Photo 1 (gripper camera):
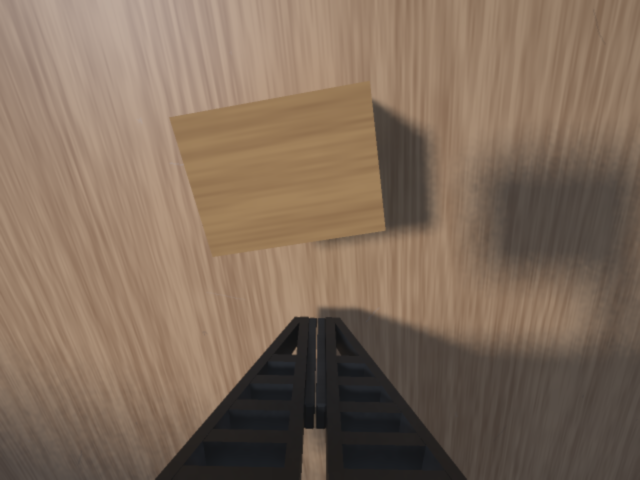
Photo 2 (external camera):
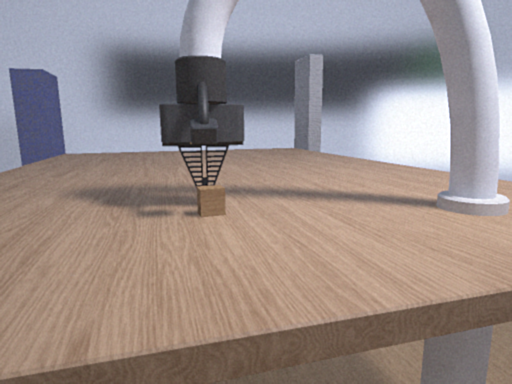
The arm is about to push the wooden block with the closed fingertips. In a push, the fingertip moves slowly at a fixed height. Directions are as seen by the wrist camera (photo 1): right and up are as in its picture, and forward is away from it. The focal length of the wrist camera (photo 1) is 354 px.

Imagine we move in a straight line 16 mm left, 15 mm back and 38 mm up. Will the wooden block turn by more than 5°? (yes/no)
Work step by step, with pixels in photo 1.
The push goes from (317, 327) to (257, 198).
In photo 1, it goes mostly up.
The center of mass is at (292, 159). Projected to the push's height, it's at (294, 155).
The push's line passes left of the center of mass.
Pushing up, left of the center of mass, turns it clockwise.
Answer: yes
